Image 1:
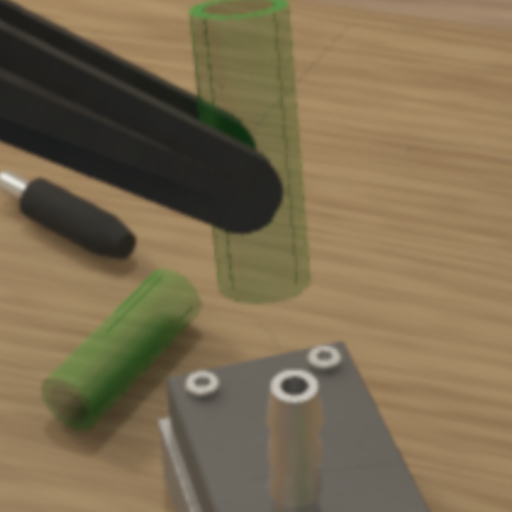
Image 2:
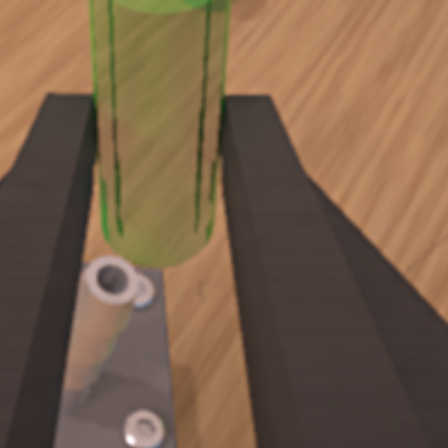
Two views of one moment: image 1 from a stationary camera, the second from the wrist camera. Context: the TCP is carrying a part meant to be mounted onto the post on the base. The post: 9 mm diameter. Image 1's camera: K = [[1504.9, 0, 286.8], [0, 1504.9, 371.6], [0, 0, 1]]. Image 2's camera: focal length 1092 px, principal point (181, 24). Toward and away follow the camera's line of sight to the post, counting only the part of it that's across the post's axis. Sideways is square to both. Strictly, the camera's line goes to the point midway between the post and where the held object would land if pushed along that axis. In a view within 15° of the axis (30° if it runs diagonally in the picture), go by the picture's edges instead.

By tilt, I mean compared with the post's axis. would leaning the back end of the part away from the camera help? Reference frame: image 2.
yes
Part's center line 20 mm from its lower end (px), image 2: (158, 105)
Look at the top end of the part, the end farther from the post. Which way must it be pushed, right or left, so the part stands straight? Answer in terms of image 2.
Right
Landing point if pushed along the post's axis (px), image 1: (267, 389)
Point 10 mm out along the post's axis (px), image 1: (294, 335)
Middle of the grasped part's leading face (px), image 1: (264, 286)
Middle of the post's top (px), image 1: (294, 385)
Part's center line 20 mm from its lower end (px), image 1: (252, 150)
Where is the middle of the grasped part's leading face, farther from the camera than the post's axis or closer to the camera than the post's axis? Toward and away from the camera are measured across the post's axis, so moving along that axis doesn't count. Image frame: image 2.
Closer
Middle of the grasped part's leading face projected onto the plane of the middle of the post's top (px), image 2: (111, 308)
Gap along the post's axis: 20.0 mm
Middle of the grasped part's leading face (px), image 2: (157, 219)
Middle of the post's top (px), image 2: (112, 279)
